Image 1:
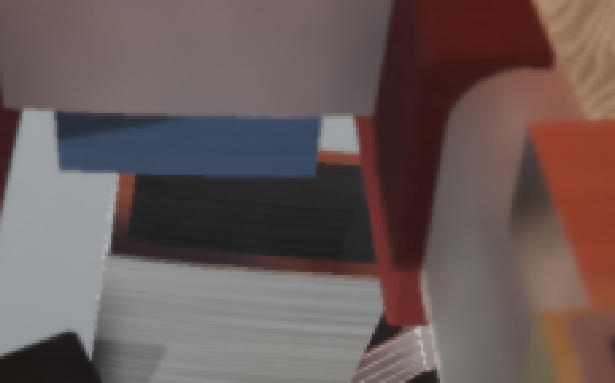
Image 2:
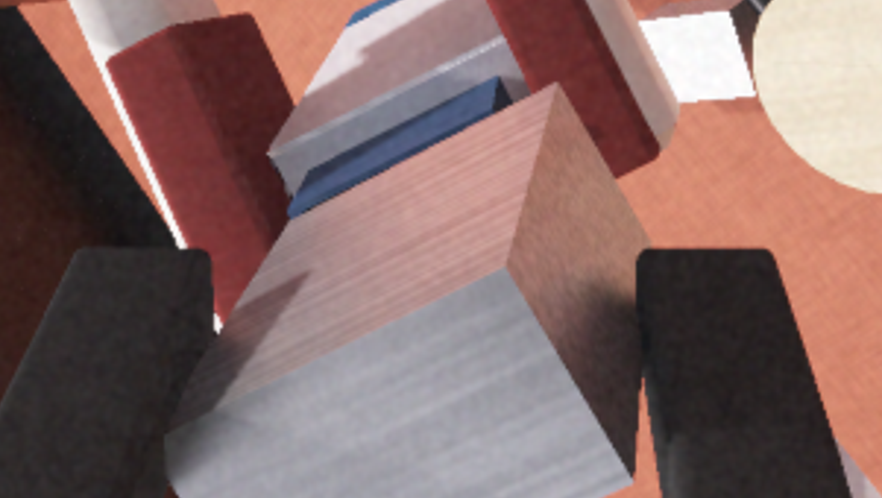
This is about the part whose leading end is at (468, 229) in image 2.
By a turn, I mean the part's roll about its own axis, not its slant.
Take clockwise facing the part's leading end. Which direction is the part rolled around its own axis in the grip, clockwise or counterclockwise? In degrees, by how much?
clockwise, 30.5°

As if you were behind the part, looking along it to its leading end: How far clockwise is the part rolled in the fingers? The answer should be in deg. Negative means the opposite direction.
-30.5

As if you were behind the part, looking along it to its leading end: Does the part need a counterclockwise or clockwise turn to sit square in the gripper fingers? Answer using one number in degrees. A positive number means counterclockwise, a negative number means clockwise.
-30.5

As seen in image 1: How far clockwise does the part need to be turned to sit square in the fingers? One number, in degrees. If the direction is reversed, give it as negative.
-30.5
